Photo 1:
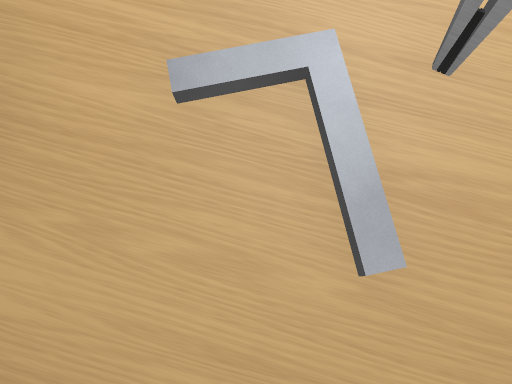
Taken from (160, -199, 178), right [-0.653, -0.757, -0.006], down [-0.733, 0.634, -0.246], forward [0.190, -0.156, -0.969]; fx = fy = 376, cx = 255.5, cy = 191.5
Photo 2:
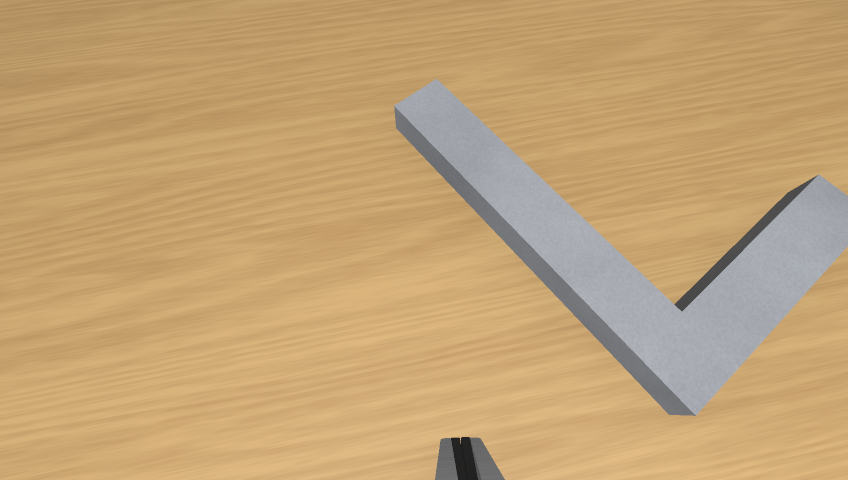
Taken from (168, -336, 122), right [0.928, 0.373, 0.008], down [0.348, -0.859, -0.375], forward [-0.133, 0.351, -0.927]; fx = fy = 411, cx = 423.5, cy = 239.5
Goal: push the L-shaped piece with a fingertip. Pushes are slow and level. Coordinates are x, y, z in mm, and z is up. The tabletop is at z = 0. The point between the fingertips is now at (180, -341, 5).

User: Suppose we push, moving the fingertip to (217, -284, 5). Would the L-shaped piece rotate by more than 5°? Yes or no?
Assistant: Yes

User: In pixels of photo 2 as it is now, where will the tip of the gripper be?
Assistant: (643, 296)

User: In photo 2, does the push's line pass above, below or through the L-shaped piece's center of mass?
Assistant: Below it
